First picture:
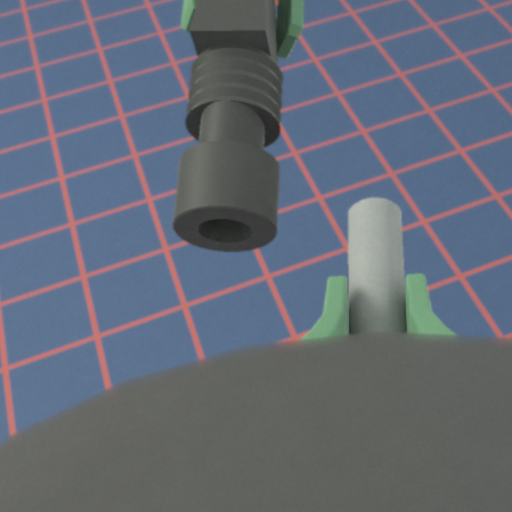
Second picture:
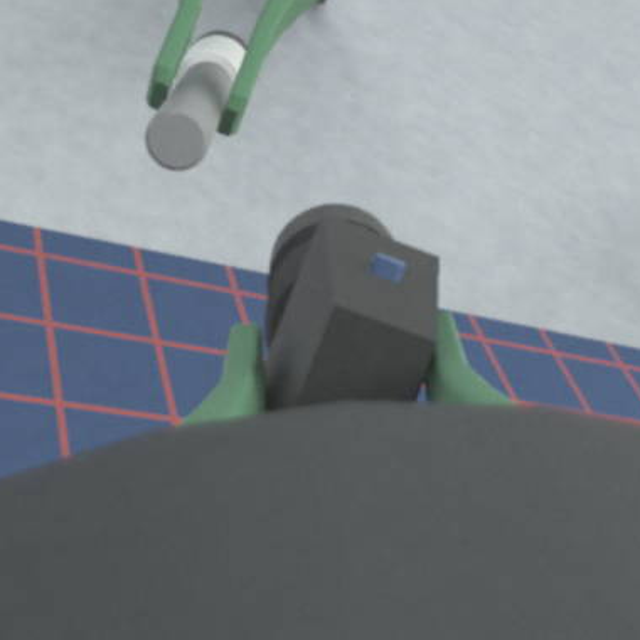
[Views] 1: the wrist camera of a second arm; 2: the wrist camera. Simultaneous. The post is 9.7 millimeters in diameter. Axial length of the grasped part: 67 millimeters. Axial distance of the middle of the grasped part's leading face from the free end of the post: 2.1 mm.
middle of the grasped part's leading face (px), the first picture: (225, 231)
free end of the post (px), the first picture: (374, 210)
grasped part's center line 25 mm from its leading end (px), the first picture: (233, 122)
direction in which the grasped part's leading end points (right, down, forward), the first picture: [0.01, 0.90, -0.44]
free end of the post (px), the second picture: (176, 140)
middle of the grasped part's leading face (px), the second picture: (334, 267)
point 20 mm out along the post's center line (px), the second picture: (160, 168)
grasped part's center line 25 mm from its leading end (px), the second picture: (339, 306)
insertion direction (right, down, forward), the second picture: [-0.02, -0.27, 0.96]
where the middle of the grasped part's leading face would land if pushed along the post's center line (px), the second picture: (334, 263)
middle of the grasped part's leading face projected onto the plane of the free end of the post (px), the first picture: (224, 240)
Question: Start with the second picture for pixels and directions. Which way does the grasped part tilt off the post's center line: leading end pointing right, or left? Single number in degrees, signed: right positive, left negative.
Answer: -1
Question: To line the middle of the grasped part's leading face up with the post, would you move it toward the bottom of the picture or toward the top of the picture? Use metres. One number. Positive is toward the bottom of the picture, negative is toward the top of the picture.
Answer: -0.019
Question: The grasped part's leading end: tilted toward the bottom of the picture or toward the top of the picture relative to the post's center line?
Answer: down
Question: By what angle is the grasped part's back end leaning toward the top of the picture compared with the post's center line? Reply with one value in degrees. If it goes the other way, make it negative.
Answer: 5
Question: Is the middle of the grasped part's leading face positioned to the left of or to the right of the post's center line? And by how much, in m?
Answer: 0.024 m right
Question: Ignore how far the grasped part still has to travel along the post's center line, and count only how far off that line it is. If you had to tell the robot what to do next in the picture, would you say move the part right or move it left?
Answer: I'd say move it left.
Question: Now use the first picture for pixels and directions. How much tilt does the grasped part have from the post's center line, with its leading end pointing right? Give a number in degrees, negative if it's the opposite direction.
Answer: -1
